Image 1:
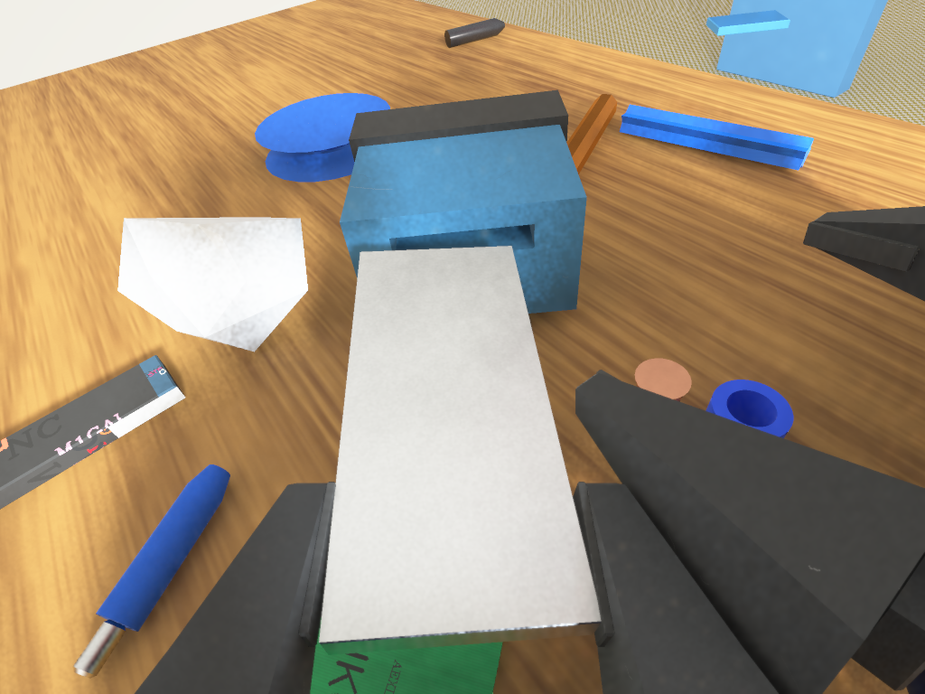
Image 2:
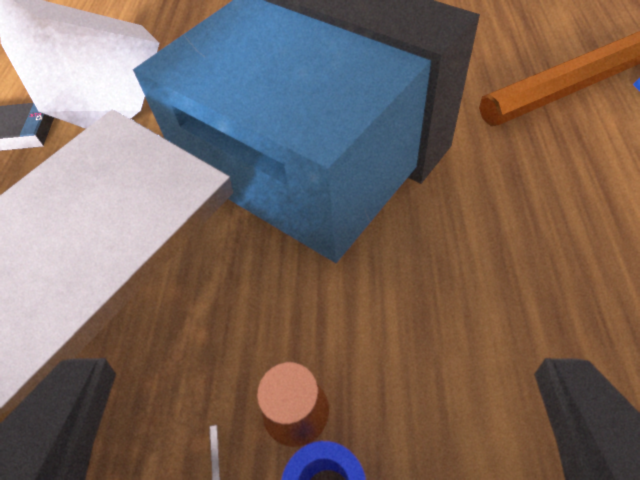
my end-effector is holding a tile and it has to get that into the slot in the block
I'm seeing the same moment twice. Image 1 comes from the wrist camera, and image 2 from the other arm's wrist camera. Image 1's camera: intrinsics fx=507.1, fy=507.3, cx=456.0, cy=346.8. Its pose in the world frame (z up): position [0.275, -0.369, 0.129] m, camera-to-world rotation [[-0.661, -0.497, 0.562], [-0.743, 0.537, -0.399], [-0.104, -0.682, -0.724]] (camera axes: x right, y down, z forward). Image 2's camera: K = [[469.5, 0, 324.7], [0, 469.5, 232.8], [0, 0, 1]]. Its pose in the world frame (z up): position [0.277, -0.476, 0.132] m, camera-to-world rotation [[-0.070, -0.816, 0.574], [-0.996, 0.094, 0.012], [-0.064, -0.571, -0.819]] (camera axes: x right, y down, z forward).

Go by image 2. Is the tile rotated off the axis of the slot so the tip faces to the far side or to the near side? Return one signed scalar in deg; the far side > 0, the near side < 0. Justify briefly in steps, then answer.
If it were straight, the tile would be seen about 71° from end-on
It's seen about 69° from end-on
Its rear end leans 71 - 69 = 2° to the near side, so its tip points to the far side
So: 2
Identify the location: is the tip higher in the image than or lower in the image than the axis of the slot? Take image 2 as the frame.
Higher
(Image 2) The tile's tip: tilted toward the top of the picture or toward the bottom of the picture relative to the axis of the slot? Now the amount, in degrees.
Up, 2 deg
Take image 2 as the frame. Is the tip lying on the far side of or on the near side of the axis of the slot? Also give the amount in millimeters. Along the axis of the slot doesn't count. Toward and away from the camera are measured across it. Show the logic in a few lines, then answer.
Image 2: tip at [171, 149], slot at [227, 144]
Image 1: tip at [436, 258], slot at [462, 243]
Let g be the gap along the axis, d the offset away from image 2's camera, and s the offset downward in image 2
s ≈ -8.4 mm
In image 2 it looks 12.1 mm out along the axis: 0.91 g + 0.42 d + 0.01 s = 12.1
In image 1 it looks -7.4 mm across the axis (right is positive): -0.66 d + 0.75 s = -7.4
Solving: g = 12.6 mm, d = 1.7 mm
So: Far side, 1.7 mm
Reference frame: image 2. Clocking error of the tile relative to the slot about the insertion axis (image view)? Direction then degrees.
CW 6 deg
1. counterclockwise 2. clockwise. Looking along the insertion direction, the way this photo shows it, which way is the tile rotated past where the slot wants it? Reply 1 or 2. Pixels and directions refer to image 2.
2
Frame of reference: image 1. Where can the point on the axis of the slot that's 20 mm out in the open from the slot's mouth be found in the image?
[464, 285]
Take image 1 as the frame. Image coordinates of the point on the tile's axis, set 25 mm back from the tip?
[440, 320]
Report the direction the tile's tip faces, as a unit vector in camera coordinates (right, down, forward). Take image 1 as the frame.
[-0.07, -0.72, 0.69]
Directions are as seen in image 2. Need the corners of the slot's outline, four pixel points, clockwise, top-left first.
[170, 104], [284, 164], [288, 186], [180, 126]
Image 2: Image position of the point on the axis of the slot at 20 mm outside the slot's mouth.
[175, 189]
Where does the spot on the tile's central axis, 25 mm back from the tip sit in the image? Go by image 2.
[100, 213]
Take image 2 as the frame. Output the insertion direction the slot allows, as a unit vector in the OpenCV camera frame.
[0.60, -0.68, 0.43]
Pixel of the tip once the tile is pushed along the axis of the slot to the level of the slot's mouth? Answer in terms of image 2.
[205, 122]
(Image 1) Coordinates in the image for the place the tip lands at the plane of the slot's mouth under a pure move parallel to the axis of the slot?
[437, 232]
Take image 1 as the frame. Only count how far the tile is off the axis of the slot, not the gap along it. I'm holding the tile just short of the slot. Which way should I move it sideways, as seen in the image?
Right.
